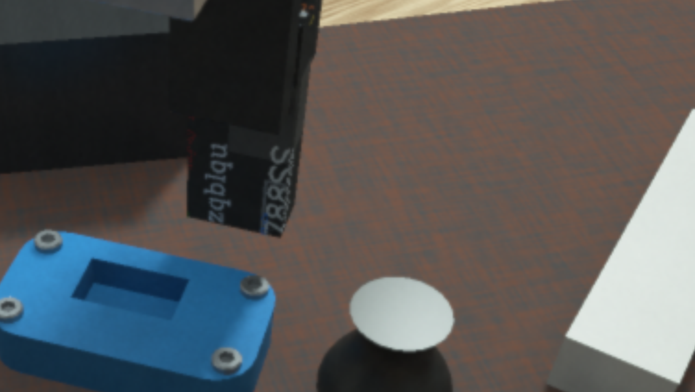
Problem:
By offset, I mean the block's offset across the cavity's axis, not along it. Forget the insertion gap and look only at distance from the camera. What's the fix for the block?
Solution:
Move it toward the camera.
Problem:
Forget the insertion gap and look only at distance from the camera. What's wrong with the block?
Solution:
Too far from the camera.
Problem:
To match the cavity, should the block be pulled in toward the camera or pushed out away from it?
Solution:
Pulled in
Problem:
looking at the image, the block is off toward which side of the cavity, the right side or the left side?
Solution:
the right side
